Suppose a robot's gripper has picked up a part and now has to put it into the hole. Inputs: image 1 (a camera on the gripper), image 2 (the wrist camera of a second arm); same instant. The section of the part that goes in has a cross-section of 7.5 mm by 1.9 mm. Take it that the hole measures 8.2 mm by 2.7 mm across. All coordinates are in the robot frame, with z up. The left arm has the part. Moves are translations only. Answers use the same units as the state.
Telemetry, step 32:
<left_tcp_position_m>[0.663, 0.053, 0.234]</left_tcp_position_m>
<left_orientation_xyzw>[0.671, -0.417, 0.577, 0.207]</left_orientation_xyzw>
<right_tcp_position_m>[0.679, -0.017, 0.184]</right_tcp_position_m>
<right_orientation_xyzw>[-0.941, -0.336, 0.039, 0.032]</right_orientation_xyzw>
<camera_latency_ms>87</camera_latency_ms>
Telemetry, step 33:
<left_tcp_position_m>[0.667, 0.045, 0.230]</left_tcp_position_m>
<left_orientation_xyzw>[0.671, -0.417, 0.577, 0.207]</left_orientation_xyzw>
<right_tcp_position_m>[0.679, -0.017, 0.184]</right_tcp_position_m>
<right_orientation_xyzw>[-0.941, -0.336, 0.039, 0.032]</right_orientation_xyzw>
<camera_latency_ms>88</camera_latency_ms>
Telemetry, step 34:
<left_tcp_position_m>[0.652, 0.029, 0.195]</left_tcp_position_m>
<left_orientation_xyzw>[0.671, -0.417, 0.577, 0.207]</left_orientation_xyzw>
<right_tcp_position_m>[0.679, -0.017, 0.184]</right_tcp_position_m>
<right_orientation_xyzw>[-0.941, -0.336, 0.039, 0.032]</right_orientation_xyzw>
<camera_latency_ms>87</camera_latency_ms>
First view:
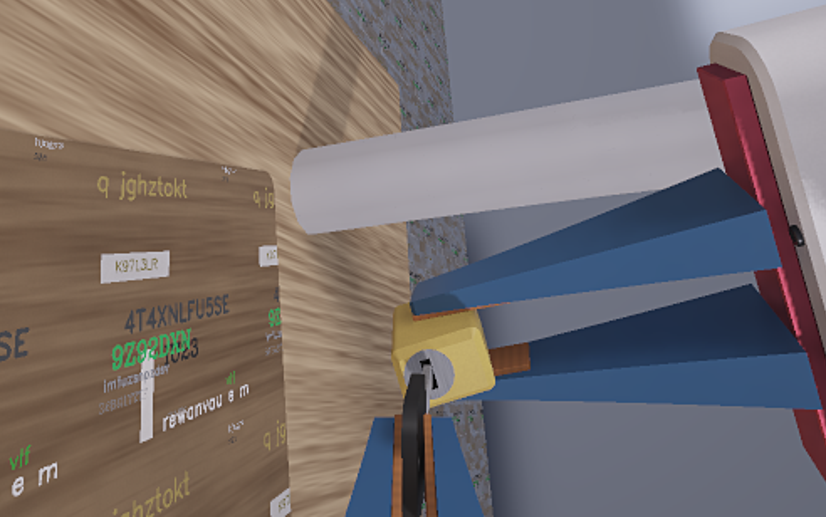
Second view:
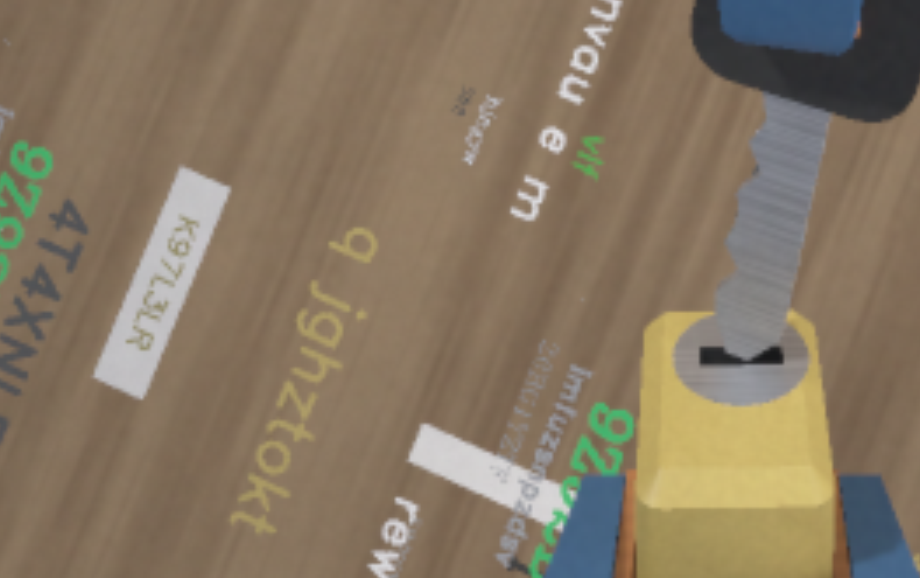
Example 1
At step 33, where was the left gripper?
[0.667, 0.045, 0.230]
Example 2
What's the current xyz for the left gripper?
[0.652, 0.029, 0.195]
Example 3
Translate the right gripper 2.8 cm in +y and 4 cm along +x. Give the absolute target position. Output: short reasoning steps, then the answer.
Now at [0.679, -0.017, 0.184]
Move by [0.040, 0.028, 0.000]
x: 0.679 + 0.040 = 0.719
y: -0.017 + 0.028 = 0.011
z: 0.184 + 0.000 = 0.184
Answer: [0.719, 0.011, 0.184]
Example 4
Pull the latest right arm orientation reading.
[-0.941, -0.336, 0.039, 0.032]
